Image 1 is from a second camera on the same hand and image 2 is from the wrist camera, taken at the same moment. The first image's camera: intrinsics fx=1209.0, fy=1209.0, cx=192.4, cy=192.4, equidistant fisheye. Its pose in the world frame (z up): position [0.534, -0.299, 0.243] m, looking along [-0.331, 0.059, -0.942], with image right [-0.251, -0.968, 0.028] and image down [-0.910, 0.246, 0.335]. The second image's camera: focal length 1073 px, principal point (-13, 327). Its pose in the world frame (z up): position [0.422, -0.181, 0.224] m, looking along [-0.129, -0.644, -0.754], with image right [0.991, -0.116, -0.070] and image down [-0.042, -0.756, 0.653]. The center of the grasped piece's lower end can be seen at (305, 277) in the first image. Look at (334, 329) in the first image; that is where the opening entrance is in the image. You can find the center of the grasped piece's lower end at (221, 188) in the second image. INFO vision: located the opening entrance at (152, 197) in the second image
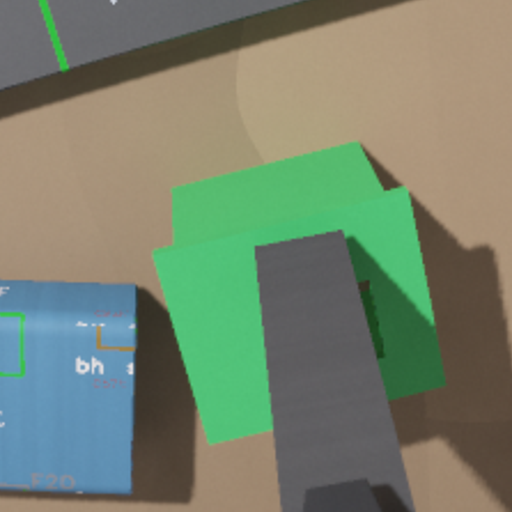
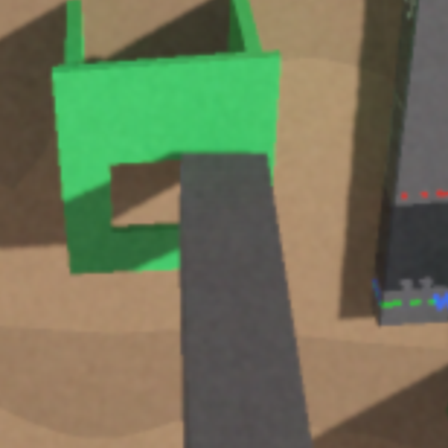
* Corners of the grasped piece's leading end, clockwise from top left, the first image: (253, 246), (342, 229), (356, 307), (270, 323)
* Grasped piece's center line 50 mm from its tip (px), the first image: (334, 432)
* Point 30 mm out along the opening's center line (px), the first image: (358, 408)
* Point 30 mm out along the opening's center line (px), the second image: (160, 289)
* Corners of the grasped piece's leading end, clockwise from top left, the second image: (181, 152), (267, 152), (260, 223), (178, 222)
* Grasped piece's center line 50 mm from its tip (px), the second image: (234, 350)
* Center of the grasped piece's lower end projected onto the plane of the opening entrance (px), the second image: (220, 180)
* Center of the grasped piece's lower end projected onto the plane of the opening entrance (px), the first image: (304, 271)

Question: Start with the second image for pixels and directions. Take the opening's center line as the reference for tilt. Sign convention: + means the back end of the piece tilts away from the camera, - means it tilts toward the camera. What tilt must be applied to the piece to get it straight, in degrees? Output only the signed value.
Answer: +2.7

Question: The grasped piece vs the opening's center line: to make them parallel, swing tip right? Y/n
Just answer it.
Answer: No

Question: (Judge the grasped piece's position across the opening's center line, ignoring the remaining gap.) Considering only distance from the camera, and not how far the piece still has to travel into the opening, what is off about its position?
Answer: It is too close to the camera

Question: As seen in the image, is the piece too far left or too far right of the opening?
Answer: Too far right

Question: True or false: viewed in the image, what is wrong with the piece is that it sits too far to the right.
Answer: True
